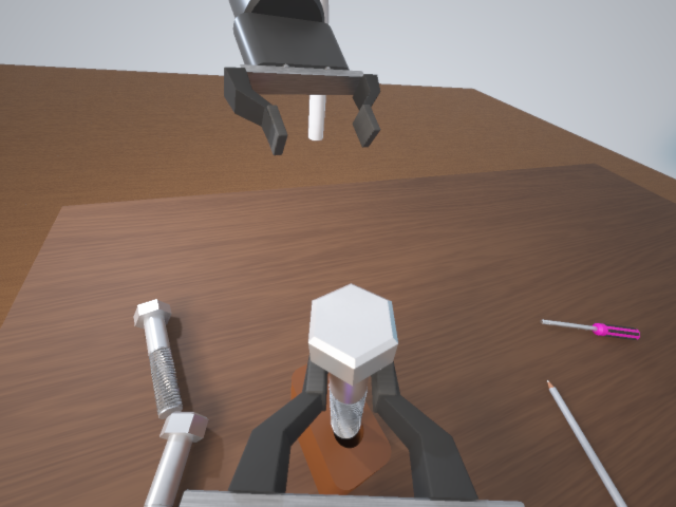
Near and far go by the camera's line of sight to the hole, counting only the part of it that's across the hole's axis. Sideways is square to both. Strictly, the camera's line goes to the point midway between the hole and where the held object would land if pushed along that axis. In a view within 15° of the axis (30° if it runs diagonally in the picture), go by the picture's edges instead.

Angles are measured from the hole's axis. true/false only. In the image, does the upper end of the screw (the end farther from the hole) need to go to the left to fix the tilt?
false
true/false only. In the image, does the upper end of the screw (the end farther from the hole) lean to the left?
true
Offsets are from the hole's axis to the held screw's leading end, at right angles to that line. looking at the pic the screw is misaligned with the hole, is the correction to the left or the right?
to the right
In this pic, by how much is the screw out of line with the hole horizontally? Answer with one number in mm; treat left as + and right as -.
+3.9 mm
